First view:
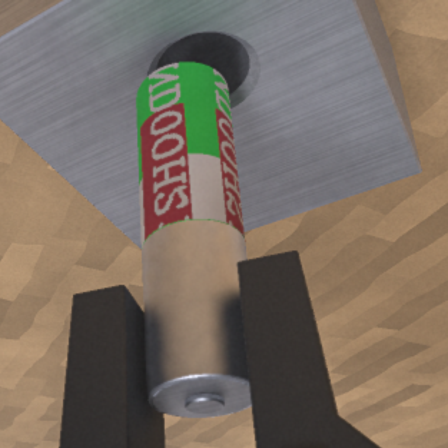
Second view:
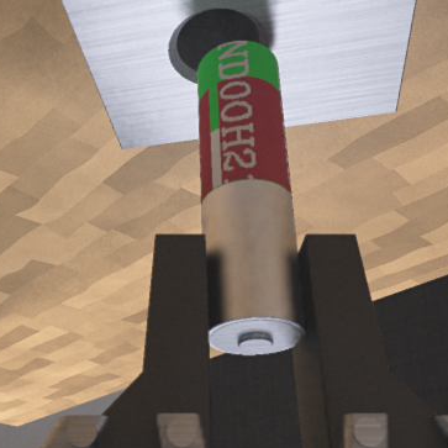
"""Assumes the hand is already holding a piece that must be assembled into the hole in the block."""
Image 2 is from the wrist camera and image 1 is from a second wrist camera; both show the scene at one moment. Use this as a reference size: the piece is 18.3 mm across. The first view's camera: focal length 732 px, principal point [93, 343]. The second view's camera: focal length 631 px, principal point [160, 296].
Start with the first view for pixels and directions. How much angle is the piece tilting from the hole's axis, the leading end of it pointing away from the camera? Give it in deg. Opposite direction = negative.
0
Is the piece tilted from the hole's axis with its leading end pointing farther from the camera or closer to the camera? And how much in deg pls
0°
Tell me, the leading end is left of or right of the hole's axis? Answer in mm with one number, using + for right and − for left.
-4.5
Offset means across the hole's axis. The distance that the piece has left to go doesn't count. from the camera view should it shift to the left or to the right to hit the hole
to the right
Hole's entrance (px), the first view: [203, 77]
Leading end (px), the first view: [181, 96]
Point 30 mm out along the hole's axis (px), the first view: [213, 197]
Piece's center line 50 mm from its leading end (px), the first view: [198, 317]
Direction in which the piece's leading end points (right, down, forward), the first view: [0.00, -0.90, 0.44]
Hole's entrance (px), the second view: [218, 49]
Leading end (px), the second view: [237, 71]
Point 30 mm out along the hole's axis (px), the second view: [223, 155]
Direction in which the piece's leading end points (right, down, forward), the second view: [0.00, -0.90, 0.43]
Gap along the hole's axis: 5.1 mm
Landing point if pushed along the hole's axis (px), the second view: [236, 55]
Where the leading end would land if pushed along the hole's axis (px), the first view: [180, 77]
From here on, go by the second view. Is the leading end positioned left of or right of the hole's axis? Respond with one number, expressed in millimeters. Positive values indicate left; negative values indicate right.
-4.0
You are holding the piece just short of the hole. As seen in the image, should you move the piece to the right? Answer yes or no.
No
